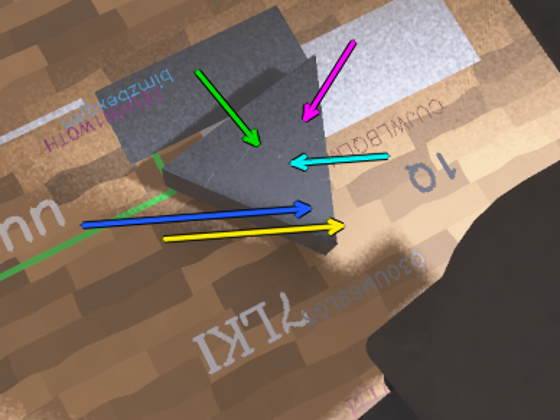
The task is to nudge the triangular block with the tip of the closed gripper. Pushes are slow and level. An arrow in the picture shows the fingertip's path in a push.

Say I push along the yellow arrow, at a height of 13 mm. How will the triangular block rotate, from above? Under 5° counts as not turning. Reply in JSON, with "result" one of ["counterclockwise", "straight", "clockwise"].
{"result": "counterclockwise"}
